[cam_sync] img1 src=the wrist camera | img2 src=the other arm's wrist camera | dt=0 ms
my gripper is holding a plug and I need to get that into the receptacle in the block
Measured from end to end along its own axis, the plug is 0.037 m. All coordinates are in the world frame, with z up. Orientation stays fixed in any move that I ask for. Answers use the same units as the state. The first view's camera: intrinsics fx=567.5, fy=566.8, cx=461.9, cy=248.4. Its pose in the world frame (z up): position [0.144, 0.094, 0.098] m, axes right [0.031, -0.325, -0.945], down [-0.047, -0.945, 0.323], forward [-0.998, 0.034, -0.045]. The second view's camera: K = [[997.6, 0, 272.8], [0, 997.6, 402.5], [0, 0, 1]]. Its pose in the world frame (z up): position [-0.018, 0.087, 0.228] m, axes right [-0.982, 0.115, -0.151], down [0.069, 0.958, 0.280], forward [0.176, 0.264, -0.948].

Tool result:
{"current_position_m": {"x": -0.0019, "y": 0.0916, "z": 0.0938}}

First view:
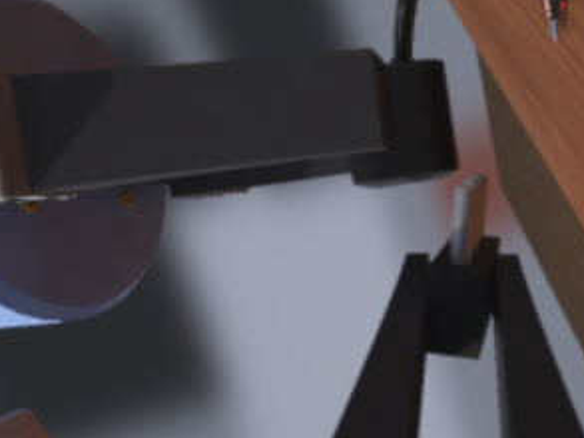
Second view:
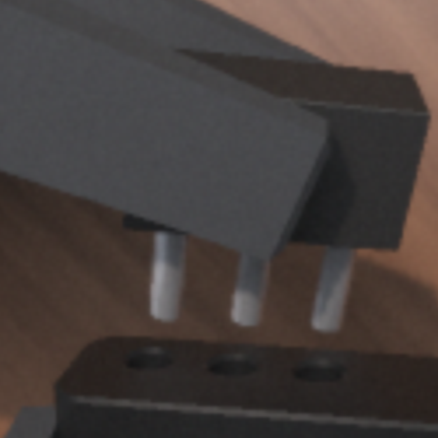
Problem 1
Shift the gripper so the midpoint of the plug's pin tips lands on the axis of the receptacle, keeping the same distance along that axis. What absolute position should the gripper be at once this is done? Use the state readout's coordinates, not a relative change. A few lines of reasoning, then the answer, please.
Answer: Now at {"x": -0.0019, "y": 0.0916, "z": 0.0938}
Move by {"x": 0.0001, "y": 0.0022, "z": 0.0121}
x: -0.0019 + 0.0001 = -0.0018
y: 0.0916 + 0.0022 = 0.0938
z: 0.0938 + 0.0121 = 0.1059
Answer: {"x": -0.0018, "y": 0.0938, "z": 0.1059}
